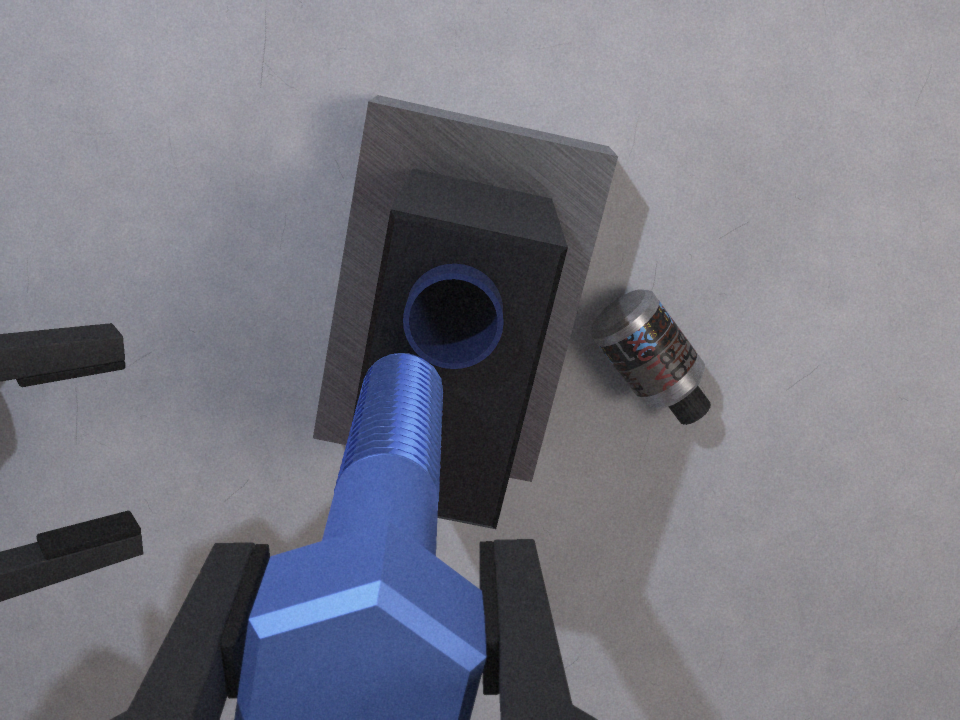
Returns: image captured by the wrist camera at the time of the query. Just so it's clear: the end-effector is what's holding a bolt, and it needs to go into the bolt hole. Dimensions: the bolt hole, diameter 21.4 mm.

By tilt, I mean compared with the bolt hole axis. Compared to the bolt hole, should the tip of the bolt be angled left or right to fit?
Right.

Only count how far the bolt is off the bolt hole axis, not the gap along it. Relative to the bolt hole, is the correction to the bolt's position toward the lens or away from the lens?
Toward the lens

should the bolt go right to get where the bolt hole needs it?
yes
